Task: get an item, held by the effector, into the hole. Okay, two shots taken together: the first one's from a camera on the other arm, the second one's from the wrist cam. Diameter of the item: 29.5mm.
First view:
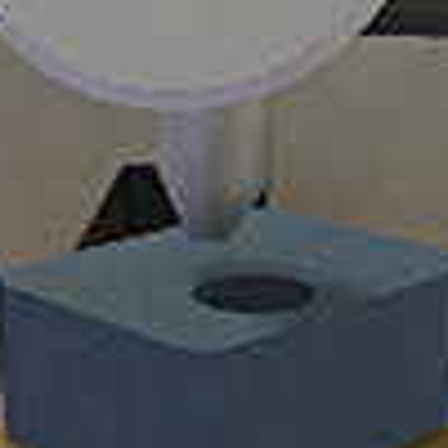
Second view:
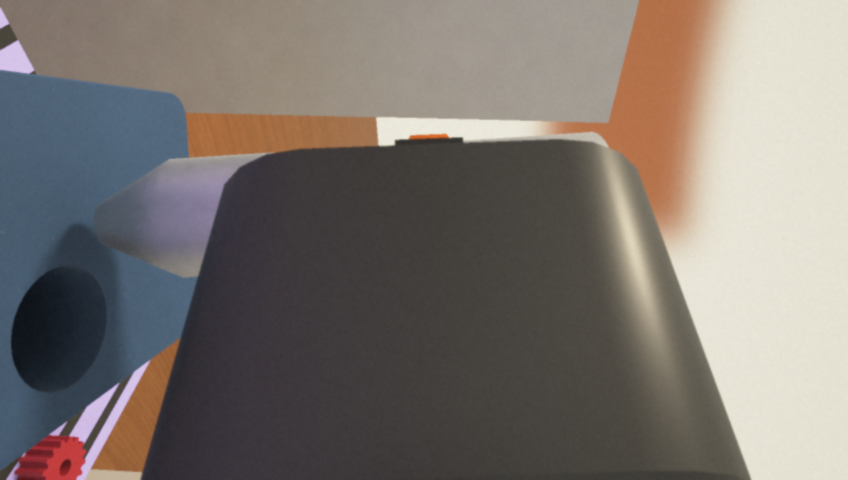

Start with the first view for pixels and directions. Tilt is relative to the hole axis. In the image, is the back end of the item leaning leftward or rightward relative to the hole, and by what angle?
Rightward, 5°
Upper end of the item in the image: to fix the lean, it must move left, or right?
left
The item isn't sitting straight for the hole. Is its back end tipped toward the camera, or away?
Away
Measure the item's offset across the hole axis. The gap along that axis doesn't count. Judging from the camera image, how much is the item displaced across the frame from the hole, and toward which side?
11 mm toward the left
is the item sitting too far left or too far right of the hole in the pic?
too far left
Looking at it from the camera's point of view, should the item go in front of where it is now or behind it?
front
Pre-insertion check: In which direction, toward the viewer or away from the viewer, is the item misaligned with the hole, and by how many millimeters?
Away from the viewer, 23 mm
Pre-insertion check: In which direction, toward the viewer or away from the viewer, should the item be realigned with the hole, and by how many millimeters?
Toward the viewer, 23 mm
